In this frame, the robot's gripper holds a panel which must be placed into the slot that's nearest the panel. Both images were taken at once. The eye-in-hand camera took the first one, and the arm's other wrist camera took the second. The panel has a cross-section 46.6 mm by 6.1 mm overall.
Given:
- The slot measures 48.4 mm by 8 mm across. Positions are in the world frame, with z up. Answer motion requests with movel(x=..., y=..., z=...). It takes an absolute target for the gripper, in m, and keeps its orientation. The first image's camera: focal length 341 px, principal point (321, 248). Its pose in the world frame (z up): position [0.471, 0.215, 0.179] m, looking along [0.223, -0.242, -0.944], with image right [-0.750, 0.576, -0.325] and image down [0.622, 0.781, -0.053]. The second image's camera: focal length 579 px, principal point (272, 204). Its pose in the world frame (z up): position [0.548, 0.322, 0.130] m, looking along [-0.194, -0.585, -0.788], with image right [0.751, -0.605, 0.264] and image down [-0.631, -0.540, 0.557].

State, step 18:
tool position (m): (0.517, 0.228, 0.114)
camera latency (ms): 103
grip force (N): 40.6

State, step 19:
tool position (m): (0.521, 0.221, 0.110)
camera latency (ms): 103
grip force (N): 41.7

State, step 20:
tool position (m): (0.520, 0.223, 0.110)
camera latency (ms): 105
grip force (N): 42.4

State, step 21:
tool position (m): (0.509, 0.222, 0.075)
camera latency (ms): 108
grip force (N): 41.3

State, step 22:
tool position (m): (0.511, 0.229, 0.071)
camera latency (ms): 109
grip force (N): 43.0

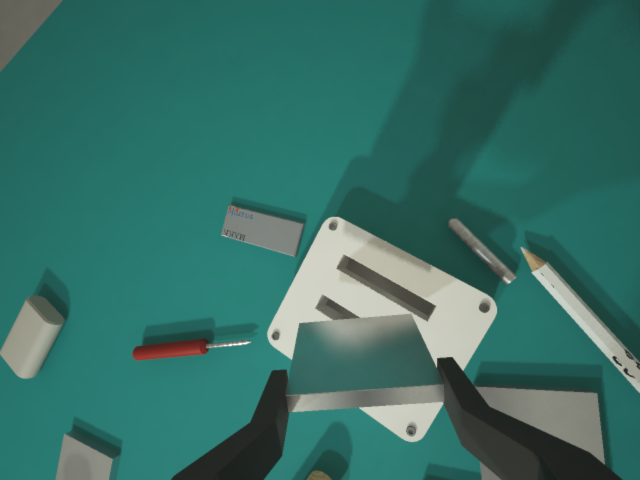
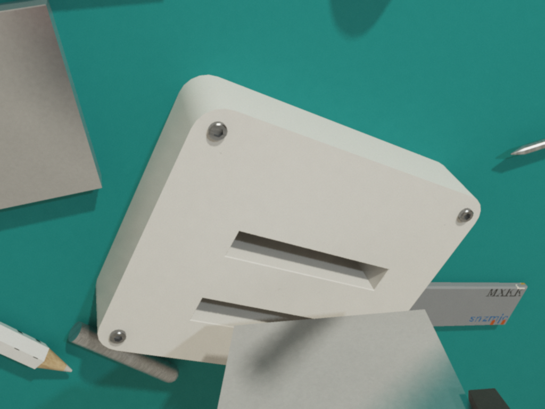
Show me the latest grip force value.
43.0 N

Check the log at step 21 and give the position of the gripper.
(0.509, 0.222, 0.075)
